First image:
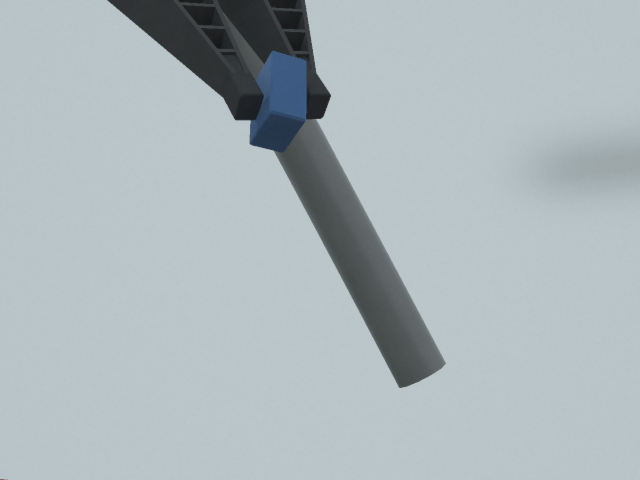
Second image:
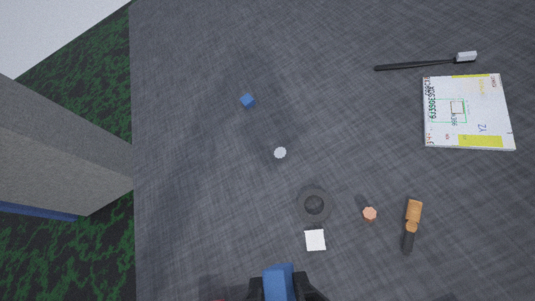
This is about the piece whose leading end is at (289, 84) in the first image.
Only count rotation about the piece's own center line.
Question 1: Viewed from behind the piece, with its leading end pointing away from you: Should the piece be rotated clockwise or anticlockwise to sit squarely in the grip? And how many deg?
clockwise, 17.4 degrees
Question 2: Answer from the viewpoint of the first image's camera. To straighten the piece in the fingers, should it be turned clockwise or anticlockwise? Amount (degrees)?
anticlockwise, 17.4 degrees
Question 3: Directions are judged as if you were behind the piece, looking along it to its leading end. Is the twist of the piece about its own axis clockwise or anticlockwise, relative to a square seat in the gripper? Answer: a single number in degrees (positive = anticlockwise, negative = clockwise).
+17.4
